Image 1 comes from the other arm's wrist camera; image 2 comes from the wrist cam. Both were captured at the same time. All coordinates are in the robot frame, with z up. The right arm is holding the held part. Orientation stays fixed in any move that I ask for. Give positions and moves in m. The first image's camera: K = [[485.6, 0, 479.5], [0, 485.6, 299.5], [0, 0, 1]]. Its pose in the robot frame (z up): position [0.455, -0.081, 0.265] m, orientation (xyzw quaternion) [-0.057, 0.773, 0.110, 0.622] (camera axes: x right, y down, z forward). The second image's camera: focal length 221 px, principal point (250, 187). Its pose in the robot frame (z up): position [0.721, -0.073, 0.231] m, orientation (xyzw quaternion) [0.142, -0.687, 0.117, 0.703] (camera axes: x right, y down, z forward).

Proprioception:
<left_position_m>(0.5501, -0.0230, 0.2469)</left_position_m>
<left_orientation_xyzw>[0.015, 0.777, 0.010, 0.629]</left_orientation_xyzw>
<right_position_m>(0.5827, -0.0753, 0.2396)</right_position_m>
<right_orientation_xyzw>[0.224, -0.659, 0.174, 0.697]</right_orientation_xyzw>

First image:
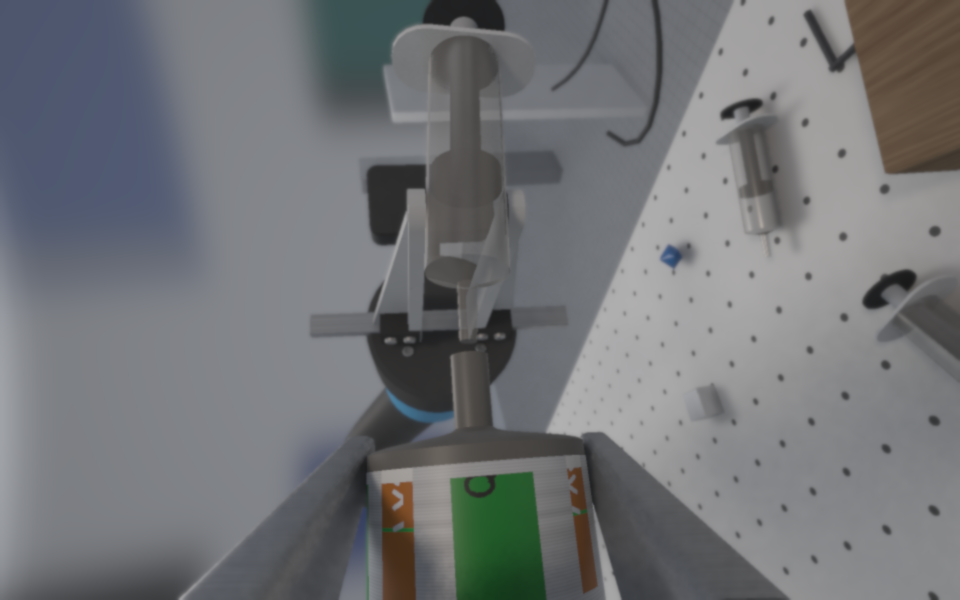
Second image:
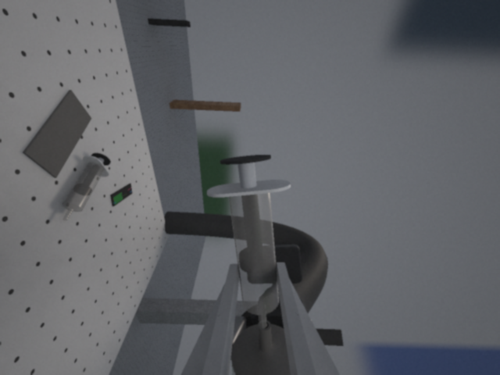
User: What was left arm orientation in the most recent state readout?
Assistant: [0.015, 0.777, 0.010, 0.629]
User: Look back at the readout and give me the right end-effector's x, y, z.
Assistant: (0.5827, -0.0753, 0.2396)
